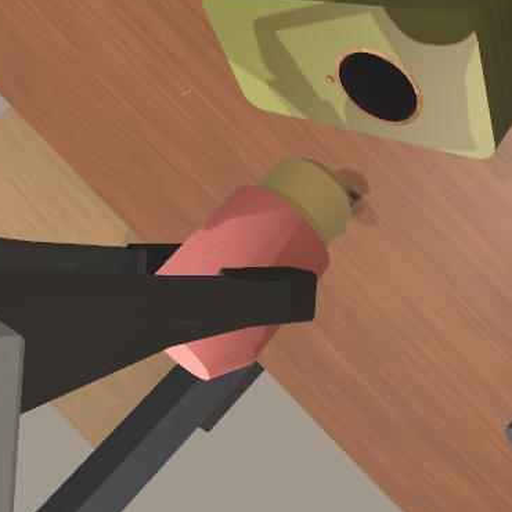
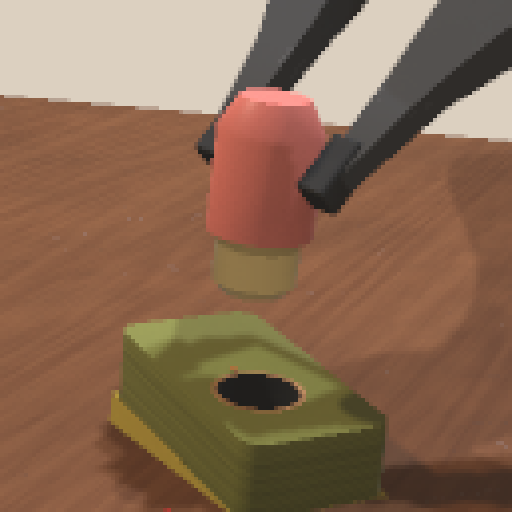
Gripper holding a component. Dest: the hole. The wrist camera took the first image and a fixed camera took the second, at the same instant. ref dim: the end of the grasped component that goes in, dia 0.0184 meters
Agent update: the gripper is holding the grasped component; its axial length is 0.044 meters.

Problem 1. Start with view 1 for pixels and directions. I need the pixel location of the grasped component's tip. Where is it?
(320, 182)
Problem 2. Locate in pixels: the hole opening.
(376, 87)
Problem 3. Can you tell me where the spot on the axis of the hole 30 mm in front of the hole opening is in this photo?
(296, 186)
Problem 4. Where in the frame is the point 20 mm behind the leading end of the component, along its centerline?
(259, 253)
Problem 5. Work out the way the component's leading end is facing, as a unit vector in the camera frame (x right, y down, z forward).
[0.63, -0.66, 0.41]
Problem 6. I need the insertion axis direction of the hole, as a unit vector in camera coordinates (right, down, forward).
[0.61, -0.69, 0.39]
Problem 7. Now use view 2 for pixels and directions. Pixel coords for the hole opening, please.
(258, 391)
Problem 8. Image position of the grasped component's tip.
(252, 291)
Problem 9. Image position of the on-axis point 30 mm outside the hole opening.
(270, 265)
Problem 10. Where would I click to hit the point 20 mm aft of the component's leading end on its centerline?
(263, 204)
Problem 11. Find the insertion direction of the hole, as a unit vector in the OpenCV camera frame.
[-0.09, 0.95, 0.28]
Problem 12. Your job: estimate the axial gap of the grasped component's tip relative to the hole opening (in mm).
24.5
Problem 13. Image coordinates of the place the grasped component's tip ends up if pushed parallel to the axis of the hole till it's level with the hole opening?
(243, 394)
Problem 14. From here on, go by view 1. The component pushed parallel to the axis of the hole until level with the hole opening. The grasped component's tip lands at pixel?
(383, 103)
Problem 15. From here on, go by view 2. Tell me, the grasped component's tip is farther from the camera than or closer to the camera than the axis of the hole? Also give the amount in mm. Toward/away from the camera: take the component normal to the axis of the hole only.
2.6 mm closer
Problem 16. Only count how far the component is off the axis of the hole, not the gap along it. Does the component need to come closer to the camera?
No.
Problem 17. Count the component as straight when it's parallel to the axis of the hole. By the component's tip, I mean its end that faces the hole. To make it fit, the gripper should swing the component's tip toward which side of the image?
Right
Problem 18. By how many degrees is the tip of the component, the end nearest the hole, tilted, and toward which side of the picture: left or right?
2° to the left
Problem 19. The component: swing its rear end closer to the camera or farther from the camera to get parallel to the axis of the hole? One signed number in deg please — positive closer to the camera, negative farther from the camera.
+2
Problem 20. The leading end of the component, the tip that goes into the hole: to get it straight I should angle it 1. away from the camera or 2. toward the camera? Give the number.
1
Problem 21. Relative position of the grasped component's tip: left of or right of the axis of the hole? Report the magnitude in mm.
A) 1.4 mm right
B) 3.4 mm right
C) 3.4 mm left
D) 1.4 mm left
C
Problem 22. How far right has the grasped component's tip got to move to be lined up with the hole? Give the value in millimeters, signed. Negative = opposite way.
+3.4
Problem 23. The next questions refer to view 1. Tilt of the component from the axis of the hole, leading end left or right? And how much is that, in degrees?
2° right
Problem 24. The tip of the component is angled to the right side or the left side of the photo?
It is angled to the right side.
